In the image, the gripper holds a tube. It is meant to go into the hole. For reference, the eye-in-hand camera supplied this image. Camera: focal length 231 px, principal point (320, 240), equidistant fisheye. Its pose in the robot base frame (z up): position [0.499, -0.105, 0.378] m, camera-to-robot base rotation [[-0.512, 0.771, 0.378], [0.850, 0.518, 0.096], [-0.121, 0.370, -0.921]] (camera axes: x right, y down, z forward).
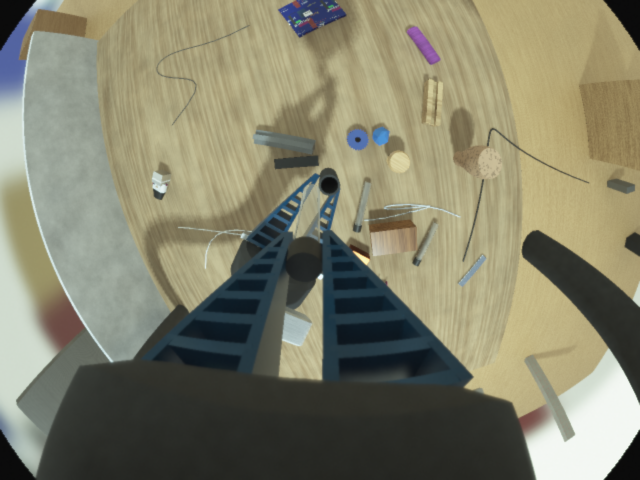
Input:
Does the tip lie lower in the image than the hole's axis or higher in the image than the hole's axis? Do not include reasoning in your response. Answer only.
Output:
lower

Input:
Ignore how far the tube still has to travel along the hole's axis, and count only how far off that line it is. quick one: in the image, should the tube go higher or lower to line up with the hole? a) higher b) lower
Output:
a

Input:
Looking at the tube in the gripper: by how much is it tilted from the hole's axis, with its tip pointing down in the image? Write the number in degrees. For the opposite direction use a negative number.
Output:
-6.5

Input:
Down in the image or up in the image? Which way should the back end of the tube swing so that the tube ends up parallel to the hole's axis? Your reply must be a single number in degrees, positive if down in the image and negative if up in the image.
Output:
-6.5

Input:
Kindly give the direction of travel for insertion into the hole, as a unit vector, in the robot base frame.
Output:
[0.01, -0.12, -0.99]

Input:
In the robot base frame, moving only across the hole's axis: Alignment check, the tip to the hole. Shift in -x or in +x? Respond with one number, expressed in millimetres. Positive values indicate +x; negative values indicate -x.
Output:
-7.6

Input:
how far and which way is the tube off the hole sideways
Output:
12.6 mm left

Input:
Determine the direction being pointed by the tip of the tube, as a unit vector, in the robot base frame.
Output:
[-0.08, -0.18, -0.98]

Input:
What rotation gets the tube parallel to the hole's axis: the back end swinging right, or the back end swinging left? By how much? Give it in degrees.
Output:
left, 0.7°

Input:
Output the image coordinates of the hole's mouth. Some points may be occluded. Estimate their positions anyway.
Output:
(329, 185)

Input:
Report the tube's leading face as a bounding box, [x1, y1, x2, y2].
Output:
[304, 184, 319, 198]

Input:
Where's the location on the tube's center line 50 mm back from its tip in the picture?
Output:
(308, 224)

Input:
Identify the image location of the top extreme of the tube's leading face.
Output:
(311, 184)

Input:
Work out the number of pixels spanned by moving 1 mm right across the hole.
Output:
1.3

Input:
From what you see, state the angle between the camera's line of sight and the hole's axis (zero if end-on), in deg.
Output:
11.4°

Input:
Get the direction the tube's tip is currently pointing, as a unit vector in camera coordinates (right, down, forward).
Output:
[0.00, -0.52, 0.85]

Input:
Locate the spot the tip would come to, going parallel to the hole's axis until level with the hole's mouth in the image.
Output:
(312, 186)

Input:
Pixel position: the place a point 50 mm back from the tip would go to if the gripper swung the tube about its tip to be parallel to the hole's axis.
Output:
(306, 214)

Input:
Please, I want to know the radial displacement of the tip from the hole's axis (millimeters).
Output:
12.7 mm
